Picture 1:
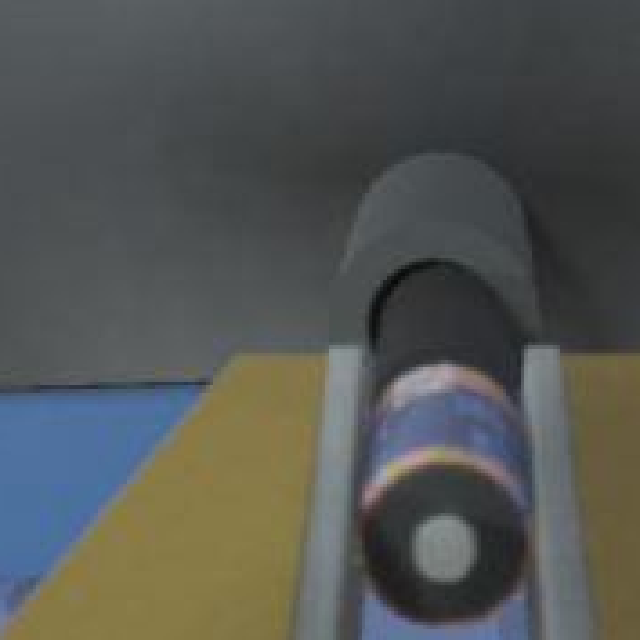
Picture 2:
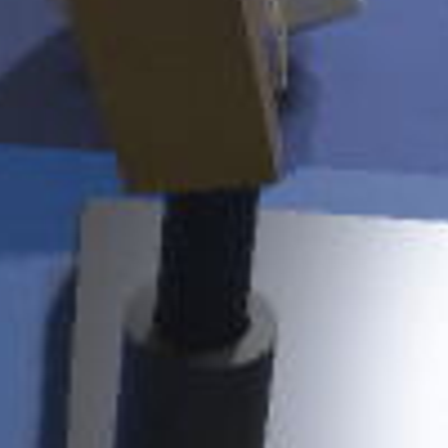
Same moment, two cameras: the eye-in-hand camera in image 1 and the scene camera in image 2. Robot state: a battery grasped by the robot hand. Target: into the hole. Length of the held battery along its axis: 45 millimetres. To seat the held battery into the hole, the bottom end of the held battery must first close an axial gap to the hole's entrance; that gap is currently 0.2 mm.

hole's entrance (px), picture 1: (434, 325)
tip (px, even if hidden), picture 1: (444, 327)
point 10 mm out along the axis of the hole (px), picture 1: (431, 361)
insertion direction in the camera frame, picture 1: [0.01, -0.09, 1.00]
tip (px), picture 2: (200, 322)
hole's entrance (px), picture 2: (201, 319)
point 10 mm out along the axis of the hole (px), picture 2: (208, 249)
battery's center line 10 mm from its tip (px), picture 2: (206, 252)
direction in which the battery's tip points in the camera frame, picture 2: [-0.05, 0.83, 0.55]
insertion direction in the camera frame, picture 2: [-0.06, 0.84, 0.54]
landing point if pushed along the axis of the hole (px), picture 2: (200, 324)
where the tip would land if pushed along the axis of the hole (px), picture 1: (444, 327)

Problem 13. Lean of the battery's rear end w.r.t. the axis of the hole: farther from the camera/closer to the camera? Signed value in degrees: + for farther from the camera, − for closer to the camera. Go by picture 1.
0
